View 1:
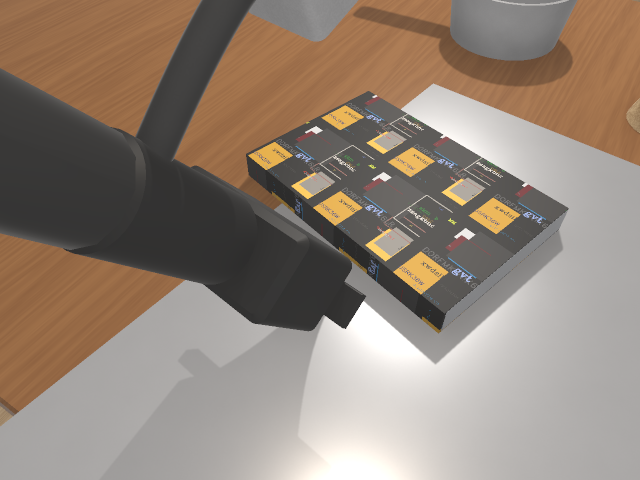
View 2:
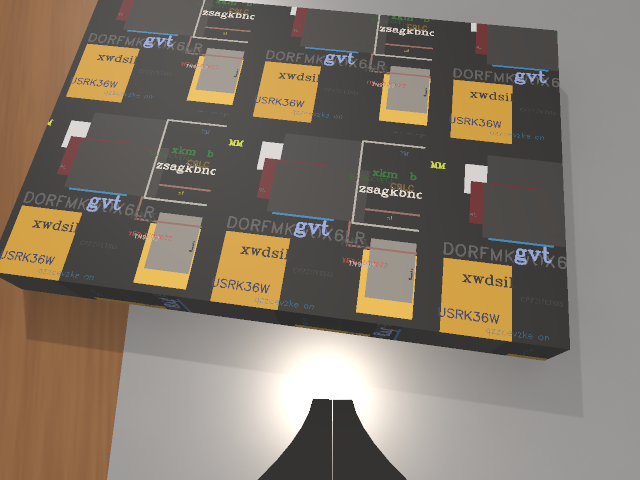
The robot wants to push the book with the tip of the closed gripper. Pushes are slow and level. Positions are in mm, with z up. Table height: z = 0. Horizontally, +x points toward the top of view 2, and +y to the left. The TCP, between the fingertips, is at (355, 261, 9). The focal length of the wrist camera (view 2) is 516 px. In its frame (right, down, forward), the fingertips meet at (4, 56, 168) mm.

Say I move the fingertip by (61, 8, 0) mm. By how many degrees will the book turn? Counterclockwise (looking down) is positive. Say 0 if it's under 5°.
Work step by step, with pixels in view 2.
The push goes from (332, 413) to (308, 239).
In view 2, it goes mostly up.
The center of mass is at (299, 155).
The push's line passes through the center of mass.
Pushing up, through the center of mass, slides it with almost no turn.
Answer: 0

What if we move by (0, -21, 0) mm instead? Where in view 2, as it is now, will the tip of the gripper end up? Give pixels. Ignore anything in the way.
(397, 412)

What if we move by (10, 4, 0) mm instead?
(318, 380)

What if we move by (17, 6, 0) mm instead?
(314, 361)

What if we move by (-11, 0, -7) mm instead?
(332, 449)
